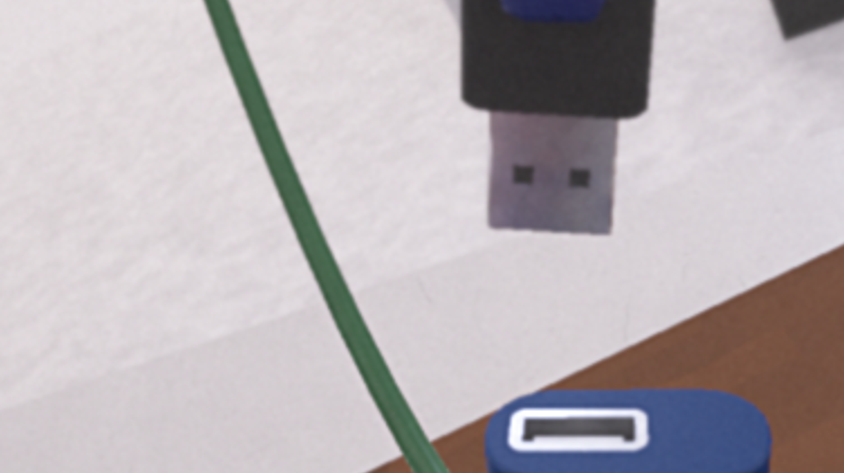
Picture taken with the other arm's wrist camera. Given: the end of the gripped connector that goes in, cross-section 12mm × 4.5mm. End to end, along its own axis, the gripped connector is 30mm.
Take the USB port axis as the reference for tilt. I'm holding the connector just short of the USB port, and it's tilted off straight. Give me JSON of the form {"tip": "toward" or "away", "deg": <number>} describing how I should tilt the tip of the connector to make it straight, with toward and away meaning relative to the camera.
{"tip": "away", "deg": 6}
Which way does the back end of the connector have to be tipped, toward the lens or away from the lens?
Toward the lens
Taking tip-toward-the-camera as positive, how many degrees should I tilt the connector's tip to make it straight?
-6 degrees
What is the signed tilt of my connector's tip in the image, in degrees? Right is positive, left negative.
-4°
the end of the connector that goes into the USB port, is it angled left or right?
left
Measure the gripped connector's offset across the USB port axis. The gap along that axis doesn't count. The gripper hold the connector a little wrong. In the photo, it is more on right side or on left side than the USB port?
Left side
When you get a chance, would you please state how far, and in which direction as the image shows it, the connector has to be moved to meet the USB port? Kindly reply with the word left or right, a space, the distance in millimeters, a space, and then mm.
right 2.1 mm
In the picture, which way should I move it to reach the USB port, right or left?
right
